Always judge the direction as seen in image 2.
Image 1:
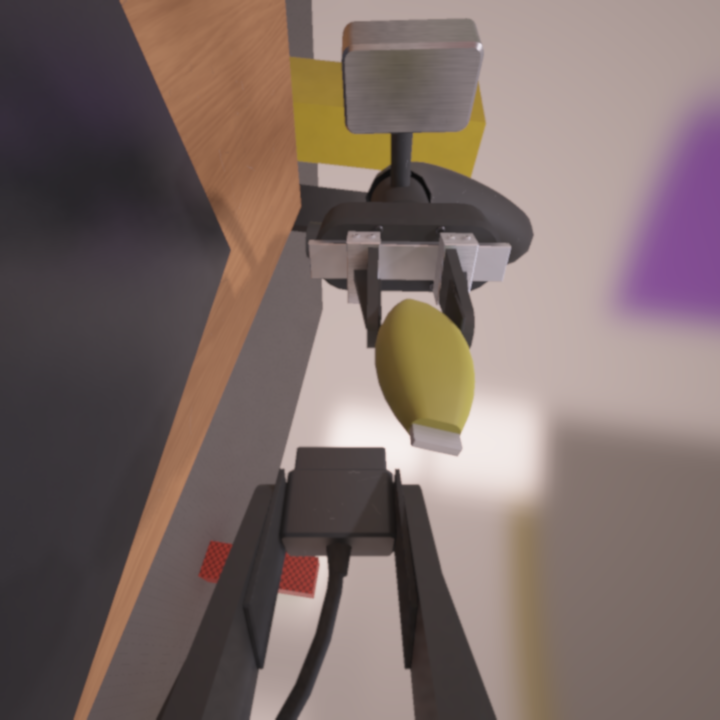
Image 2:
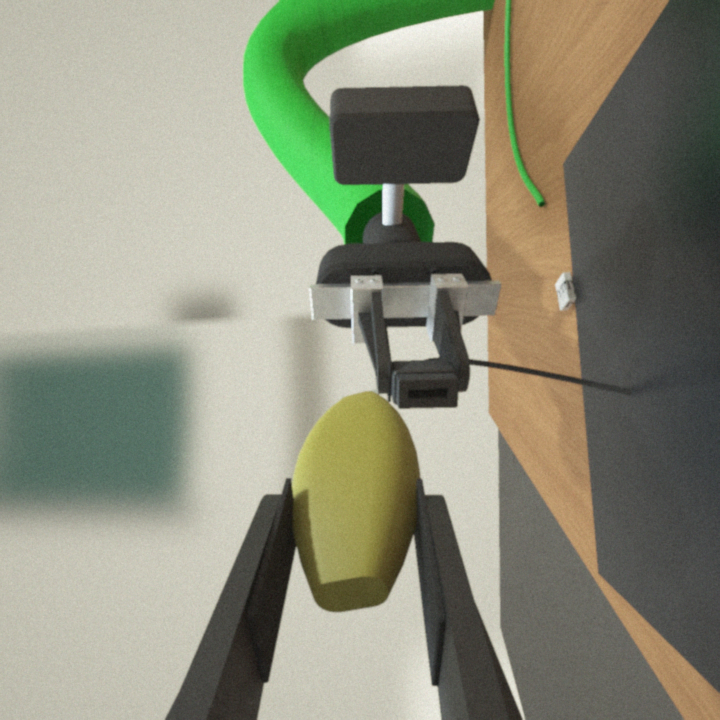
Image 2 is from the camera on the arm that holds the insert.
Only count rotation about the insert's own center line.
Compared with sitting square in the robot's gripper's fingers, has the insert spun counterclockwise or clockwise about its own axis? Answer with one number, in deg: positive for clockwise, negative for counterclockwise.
-16
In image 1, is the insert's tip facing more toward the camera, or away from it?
toward
